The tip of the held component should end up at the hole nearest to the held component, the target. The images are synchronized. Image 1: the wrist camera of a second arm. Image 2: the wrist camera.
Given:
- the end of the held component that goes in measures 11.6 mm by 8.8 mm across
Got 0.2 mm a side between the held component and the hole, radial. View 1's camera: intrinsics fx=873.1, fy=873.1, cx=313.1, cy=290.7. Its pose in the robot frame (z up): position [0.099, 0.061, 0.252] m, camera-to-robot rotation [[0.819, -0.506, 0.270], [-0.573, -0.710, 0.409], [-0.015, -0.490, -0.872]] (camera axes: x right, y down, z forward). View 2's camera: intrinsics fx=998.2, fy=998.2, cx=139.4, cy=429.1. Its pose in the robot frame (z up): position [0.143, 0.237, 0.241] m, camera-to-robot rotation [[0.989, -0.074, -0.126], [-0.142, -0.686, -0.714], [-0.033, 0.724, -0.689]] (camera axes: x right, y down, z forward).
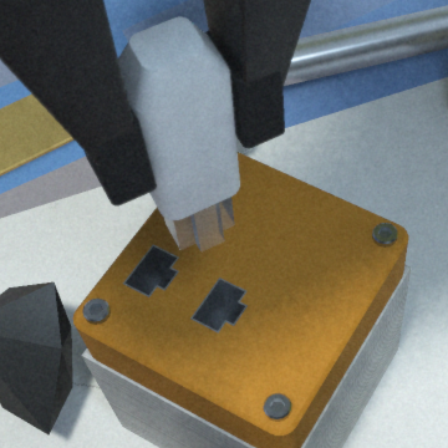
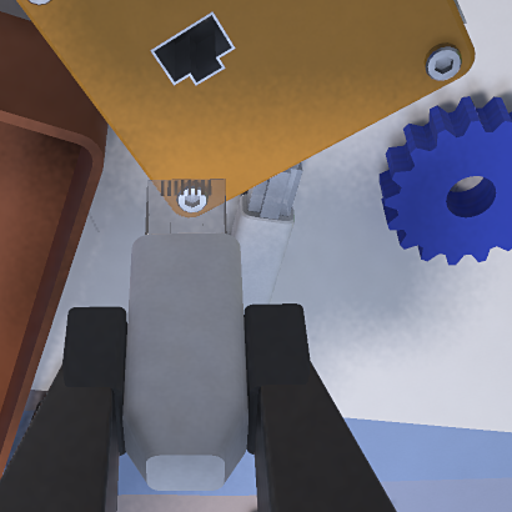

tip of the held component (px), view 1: (200, 225)
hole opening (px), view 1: (219, 304)
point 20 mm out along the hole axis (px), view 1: (208, 260)
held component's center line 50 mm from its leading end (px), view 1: (168, 53)
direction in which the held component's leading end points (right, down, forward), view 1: [-0.03, 0.42, 0.91]
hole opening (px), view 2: (192, 49)
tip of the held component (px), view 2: (186, 196)
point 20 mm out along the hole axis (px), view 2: (193, 106)
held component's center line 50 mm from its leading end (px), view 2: (185, 459)
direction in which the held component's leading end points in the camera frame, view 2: [0.03, -0.78, 0.62]
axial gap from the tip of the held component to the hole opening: 40 mm
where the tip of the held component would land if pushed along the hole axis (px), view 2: (186, 71)
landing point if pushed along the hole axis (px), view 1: (222, 320)

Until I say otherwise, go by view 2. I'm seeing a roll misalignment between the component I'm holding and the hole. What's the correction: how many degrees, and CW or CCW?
31° CCW

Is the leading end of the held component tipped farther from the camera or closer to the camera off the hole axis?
closer

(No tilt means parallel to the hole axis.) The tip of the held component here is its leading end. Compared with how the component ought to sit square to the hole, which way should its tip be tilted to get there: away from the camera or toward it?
Away from the camera

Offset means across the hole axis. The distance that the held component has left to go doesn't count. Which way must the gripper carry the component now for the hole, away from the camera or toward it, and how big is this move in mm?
Toward the camera, 4 mm.

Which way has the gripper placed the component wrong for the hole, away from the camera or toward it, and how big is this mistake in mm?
Away from the camera, 4 mm.

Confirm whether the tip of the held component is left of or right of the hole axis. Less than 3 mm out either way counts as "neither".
neither

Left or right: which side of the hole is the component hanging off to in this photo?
left
